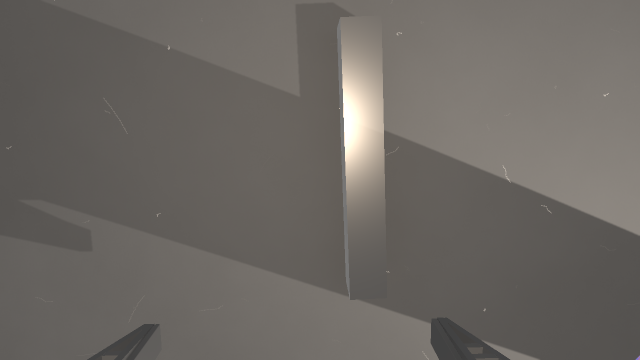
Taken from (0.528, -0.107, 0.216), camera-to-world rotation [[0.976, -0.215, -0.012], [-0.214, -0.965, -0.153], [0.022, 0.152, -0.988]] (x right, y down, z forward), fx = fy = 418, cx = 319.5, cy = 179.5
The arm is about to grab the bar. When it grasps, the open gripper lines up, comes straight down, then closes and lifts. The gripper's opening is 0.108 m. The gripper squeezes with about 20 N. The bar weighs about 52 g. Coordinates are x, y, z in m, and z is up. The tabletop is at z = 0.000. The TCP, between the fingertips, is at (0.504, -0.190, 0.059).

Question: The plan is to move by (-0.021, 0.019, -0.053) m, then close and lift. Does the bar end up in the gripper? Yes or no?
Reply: No

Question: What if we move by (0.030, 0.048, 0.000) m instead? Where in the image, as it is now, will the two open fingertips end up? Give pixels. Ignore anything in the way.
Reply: (204, 206) and (485, 202)

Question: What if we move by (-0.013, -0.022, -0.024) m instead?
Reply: (165, 359) and (397, 353)
